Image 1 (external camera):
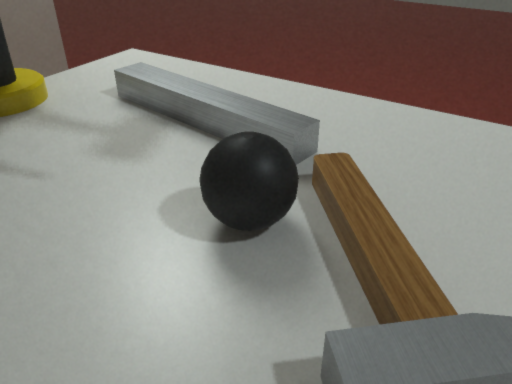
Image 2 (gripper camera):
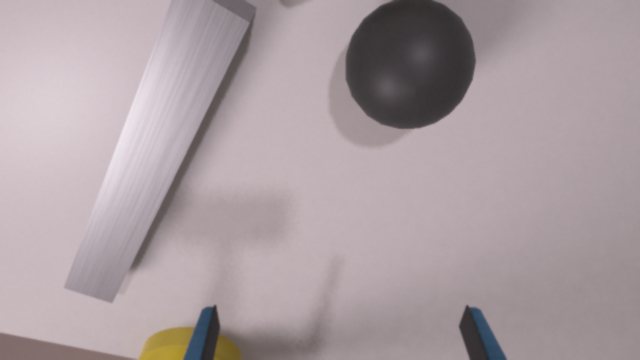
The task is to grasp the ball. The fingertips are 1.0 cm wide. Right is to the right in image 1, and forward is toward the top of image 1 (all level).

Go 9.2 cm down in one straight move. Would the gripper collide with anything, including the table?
No.
